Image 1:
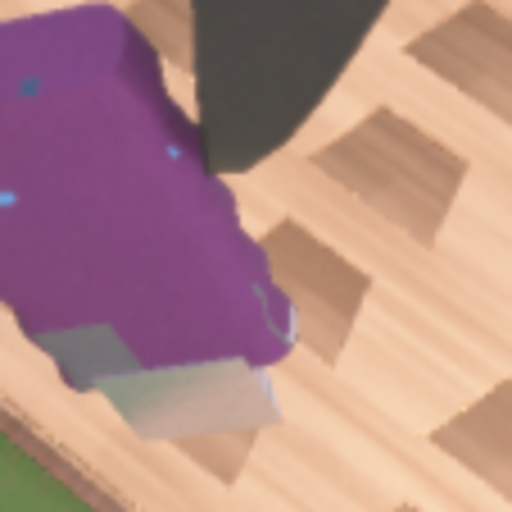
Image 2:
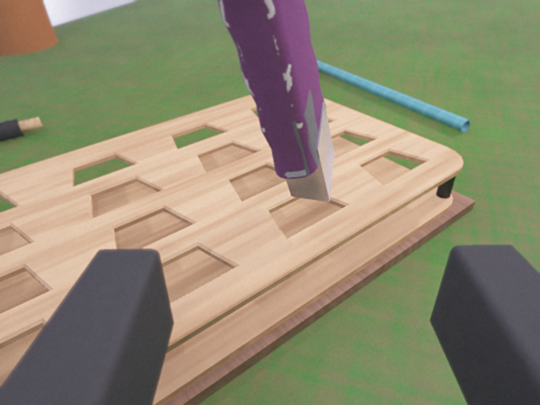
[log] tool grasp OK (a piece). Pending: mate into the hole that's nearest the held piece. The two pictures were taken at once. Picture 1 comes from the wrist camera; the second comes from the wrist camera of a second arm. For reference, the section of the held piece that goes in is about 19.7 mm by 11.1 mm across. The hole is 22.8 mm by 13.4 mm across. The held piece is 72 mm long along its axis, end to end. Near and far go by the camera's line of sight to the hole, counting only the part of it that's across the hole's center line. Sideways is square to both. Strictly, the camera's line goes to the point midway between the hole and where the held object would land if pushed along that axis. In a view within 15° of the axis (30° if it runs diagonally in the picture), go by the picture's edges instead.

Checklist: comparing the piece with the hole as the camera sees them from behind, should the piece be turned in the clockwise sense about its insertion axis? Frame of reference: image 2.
Yes
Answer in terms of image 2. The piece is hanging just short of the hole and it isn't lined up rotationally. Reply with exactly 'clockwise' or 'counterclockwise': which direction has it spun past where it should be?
counterclockwise
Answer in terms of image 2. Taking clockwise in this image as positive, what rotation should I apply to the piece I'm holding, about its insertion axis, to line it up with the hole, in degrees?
+41°
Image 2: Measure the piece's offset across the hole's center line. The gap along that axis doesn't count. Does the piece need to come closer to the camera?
Yes.
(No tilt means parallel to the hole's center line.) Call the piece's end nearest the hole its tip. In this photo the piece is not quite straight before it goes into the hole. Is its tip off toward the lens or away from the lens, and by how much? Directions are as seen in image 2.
Away from the lens, 11°
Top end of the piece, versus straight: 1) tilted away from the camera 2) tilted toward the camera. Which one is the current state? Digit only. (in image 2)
2
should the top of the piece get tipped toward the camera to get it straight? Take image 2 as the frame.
no
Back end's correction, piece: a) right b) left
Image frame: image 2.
a
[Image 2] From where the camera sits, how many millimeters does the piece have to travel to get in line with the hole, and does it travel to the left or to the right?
3.0 mm, to the left
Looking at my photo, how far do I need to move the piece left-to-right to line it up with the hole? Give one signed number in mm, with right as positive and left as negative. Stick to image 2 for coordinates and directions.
-3.0 mm
